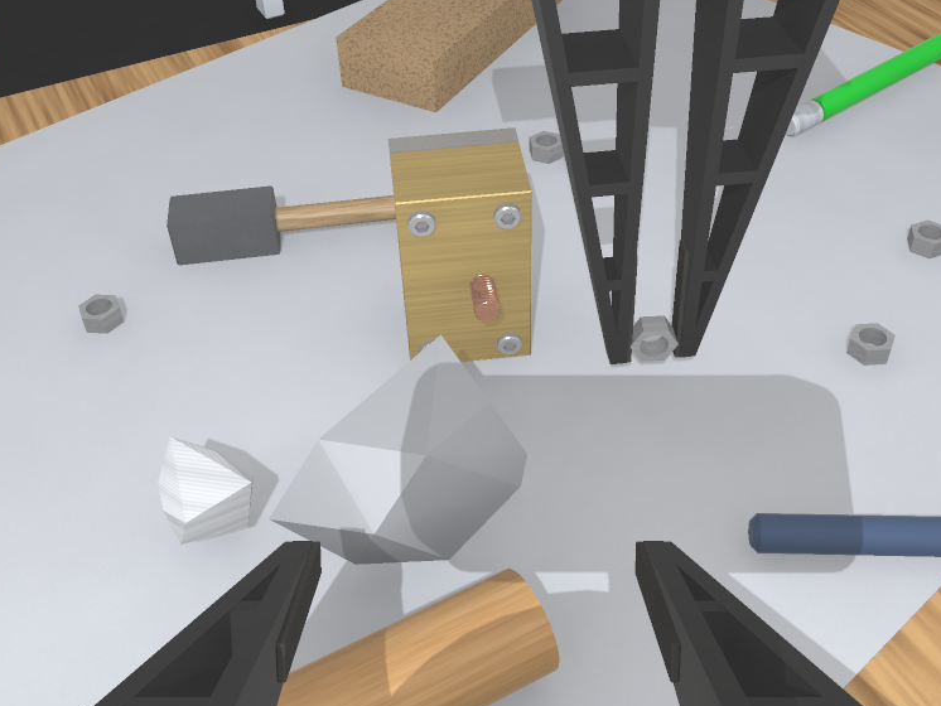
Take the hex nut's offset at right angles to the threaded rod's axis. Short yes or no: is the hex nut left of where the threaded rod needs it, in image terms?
No

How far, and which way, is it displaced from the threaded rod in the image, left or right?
35 mm right

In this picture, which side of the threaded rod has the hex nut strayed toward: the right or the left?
It has strayed toward the right.

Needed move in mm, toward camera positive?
17 mm

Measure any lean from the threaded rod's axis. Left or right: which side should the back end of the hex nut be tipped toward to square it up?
Right
